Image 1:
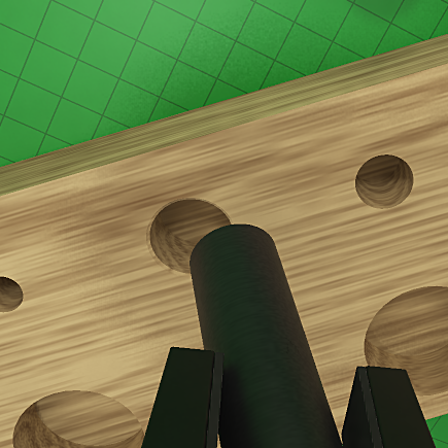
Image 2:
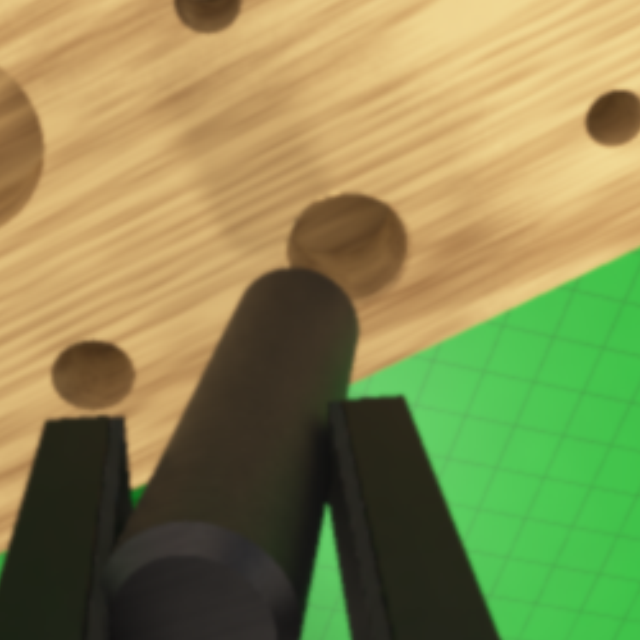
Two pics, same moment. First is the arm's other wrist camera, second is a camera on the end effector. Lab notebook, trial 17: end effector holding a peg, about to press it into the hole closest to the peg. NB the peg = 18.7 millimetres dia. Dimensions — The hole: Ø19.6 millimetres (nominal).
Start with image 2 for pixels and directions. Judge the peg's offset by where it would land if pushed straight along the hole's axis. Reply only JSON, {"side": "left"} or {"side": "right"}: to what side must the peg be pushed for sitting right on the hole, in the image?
{"side": "right"}
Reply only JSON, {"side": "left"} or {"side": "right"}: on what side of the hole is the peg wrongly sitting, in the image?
{"side": "left"}
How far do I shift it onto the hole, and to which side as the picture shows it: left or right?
10 mm to the right
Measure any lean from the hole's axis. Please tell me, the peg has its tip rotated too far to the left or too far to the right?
Too far to the right.
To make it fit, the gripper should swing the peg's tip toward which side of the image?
Left
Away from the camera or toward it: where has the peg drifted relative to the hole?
Away from it
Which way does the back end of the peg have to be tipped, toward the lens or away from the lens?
Away from the lens
